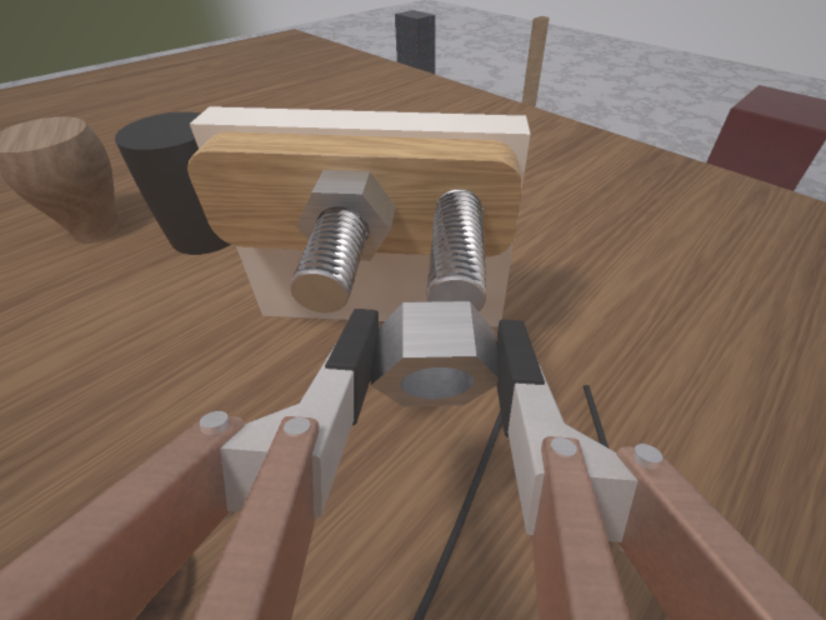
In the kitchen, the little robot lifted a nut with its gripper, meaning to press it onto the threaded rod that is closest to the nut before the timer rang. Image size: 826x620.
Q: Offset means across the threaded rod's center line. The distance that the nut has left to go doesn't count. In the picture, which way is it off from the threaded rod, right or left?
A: left

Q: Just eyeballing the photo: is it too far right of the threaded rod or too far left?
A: It's too far left.

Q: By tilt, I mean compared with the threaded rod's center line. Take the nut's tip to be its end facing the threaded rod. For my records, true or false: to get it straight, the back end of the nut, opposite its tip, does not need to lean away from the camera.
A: True

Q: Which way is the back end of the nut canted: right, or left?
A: It's canted right.

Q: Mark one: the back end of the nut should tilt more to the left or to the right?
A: left

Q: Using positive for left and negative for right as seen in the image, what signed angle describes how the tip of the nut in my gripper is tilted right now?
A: 6°

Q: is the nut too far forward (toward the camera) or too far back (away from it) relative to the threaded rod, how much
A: too far back, 2 mm

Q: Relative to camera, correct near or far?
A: Near
